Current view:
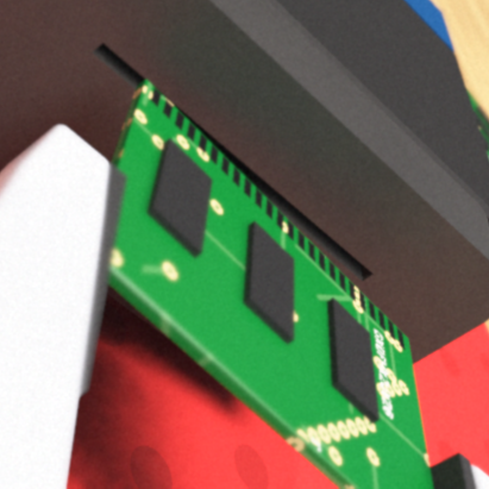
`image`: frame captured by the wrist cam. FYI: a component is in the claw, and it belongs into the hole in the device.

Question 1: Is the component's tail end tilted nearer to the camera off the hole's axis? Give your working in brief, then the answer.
If it were straight, the component would be seen about 40° from end-on
It's seen about 32° from end-on
Its tail end leans 40 - 32 = 8° nearer to the camera, so its leading end points further from the camera
Final answer: yes

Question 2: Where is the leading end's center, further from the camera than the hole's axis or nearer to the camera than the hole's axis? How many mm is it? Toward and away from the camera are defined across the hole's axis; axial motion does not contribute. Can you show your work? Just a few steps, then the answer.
Leading end at [280, 219], hole at [243, 171]
Gap along the axis ≈ 5.8 mm
Pushed straight in, it lands at [279, 190]
Its miss has a component of 19.2 px further from the camera
Scale that way ≈ 6.12 px/mm
Offset = 19.2 / 6.12 = 3.1 mm
Final answer: further, 3.1 mm

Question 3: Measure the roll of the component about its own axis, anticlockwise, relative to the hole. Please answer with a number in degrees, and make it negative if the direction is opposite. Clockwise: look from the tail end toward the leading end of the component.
-1

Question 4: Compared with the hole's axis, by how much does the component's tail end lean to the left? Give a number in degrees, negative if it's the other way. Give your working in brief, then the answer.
Leading end at [280, 219]
30 mm back along its center line: [277, 380]
If it were straight, that would be at [285, 409]
The difference has a component of 8.0 px to the left
At about 10.03 px/mm, that's 8.0 / 10.03 = 0.8 mm
Its tail end leans asin(0.8 / 30) = 2° that way, so its leading end points to the right
Final answer: 2

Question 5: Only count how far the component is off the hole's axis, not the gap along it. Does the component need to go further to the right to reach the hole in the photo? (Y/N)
N

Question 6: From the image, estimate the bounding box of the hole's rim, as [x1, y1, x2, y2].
[92, 43, 373, 280]

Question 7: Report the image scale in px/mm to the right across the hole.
7.8

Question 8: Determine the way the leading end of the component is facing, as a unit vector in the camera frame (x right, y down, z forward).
[0.05, -0.45, 0.89]
